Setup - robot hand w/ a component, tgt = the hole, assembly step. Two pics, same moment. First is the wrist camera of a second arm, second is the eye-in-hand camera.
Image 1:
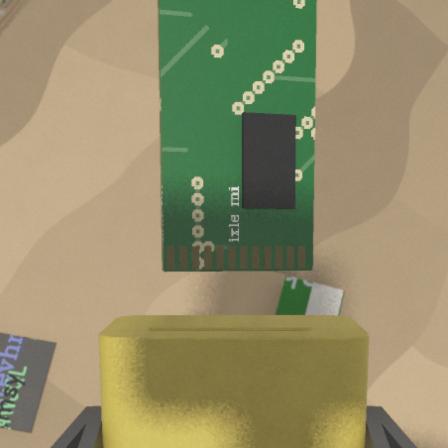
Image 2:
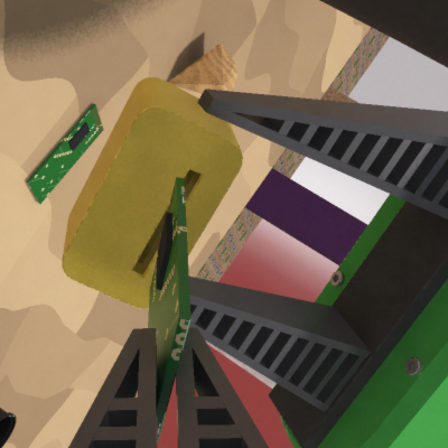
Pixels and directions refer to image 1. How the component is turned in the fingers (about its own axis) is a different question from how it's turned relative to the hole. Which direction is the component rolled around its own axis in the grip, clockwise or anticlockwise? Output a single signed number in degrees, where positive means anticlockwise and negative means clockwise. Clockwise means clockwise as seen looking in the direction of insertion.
-13
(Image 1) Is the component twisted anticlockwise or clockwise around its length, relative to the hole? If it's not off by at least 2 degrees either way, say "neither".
Anticlockwise
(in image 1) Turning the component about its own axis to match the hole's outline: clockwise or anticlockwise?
Clockwise
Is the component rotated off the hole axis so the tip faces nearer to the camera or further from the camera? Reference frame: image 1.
Nearer
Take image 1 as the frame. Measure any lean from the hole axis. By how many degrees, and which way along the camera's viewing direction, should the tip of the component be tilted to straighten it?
3° away from the camera
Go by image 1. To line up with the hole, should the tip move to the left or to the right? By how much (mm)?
1.5 mm left
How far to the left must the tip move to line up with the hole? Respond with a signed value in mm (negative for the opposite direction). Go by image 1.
1.5
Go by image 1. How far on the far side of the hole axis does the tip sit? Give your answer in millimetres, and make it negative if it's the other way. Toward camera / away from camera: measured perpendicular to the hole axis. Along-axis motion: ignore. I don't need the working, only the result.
1.1
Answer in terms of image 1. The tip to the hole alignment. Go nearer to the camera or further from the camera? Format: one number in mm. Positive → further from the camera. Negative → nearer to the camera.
-1.1
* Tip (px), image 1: (239, 271)
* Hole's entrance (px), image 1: (230, 329)
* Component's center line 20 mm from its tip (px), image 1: (239, 144)
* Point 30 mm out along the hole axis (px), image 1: (229, 139)
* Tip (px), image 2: (166, 235)
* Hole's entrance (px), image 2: (165, 224)
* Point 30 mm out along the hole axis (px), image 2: (173, 293)
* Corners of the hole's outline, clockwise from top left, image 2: (189, 169), (201, 175), (142, 276), (132, 271)
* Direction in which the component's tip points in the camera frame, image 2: [0.01, -0.45, 0.89]
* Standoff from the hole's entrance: 9.4 mm
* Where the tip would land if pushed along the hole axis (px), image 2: (164, 216)
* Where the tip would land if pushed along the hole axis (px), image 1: (239, 328)
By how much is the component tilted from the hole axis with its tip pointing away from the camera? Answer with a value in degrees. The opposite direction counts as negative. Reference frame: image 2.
2
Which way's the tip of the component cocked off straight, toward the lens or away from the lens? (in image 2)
Away
